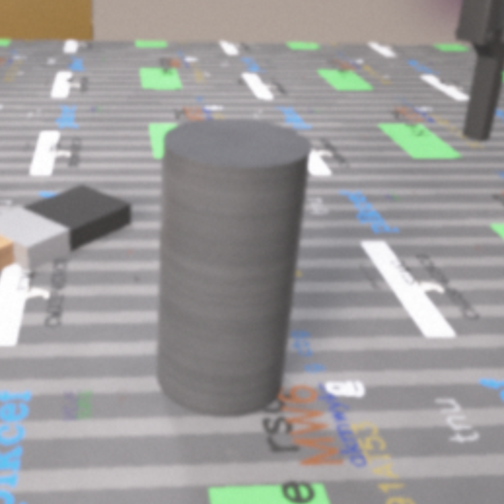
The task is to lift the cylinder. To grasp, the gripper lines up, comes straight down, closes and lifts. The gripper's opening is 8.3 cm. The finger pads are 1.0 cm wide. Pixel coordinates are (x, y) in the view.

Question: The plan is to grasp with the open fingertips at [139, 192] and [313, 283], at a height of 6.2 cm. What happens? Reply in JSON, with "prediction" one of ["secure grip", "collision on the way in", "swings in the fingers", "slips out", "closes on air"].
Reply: {"prediction": "secure grip"}
